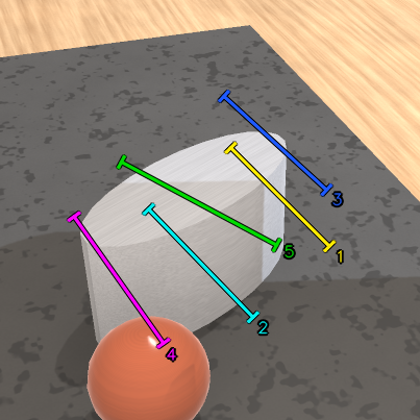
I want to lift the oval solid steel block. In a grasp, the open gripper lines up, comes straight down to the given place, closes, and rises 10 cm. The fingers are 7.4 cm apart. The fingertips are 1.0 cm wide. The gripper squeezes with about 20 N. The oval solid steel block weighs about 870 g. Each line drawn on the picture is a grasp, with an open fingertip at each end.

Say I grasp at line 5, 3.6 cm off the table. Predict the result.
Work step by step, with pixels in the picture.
Open fingertips: (121, 162) and (276, 245)
Way in: clear.
The fingers overlap it by 0.9 cm from their tips.
Width at the pads: 3.6 cm
Once gripped, the pads press on it head-on.
Weight: about 870 g
Center of mass: (194, 235), 0.2 cm horizontally from the middle of where it's gripped
The pads can hold that.
Answer: It's held firmly, and lifts cleanly.
